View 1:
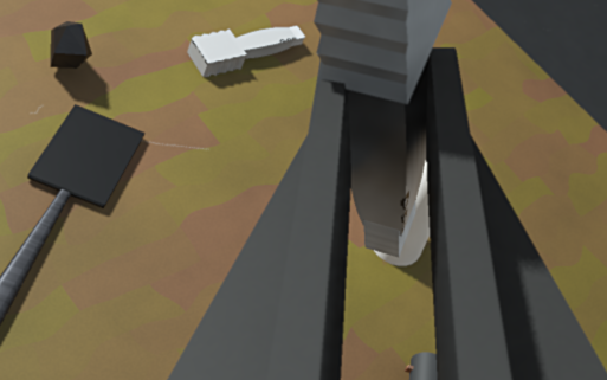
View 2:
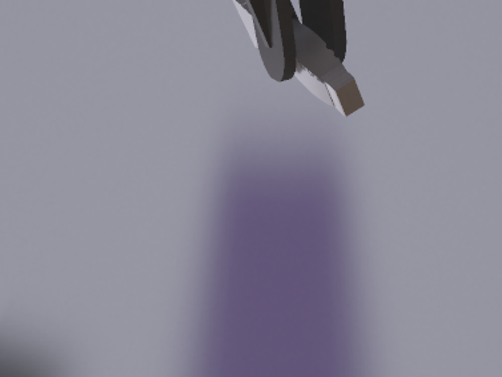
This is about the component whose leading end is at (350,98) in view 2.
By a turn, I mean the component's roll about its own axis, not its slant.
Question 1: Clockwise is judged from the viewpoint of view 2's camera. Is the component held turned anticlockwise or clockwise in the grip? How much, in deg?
Anticlockwise, 19°
